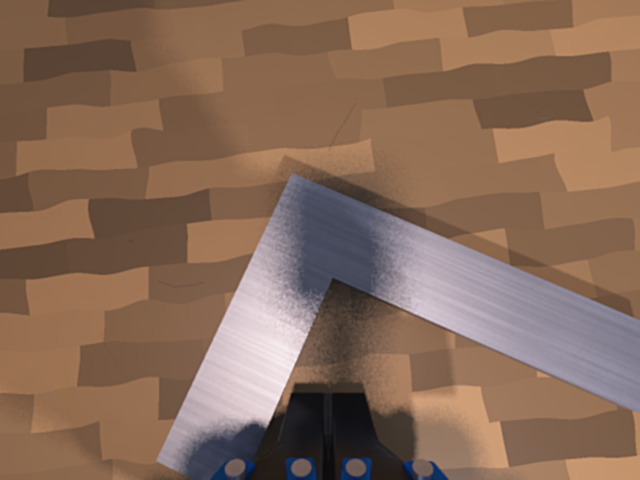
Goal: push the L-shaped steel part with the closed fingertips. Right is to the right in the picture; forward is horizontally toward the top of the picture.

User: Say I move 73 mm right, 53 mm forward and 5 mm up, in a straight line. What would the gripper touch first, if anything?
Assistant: The L-shaped steel part

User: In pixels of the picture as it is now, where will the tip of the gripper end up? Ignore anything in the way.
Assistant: (564, 241)
